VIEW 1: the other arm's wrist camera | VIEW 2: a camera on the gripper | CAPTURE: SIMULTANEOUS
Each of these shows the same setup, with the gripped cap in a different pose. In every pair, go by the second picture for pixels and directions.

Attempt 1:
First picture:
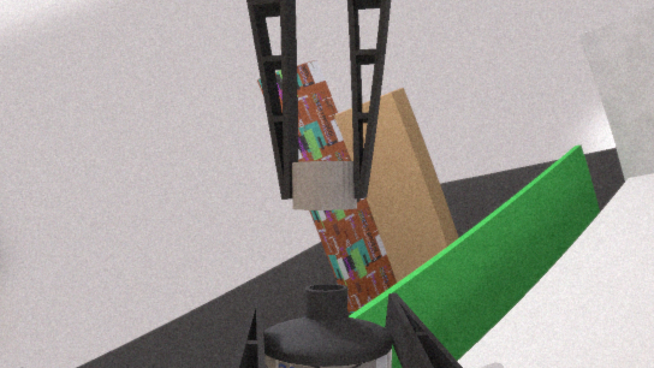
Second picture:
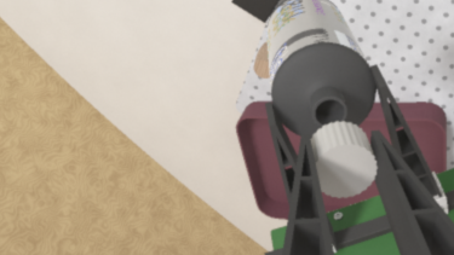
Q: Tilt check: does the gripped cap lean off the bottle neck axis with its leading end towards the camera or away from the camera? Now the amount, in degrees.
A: 0°
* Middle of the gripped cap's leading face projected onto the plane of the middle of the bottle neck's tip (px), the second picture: (328, 113)
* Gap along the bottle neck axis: 25.5 mm

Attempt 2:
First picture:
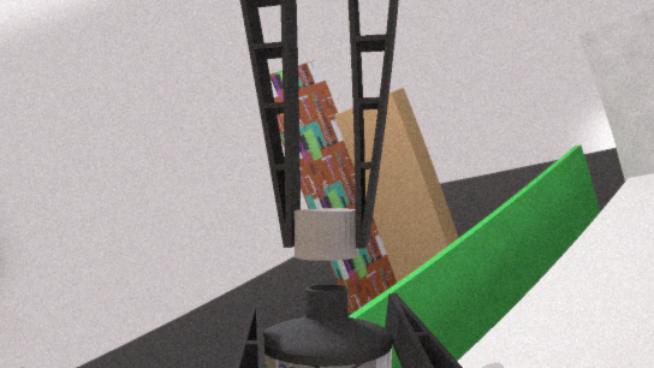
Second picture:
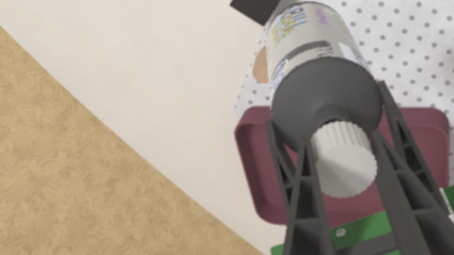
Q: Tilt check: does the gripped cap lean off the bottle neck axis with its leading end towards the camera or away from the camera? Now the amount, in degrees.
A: 0°
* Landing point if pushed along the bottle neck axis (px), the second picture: (334, 133)
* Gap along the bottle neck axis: 10.2 mm
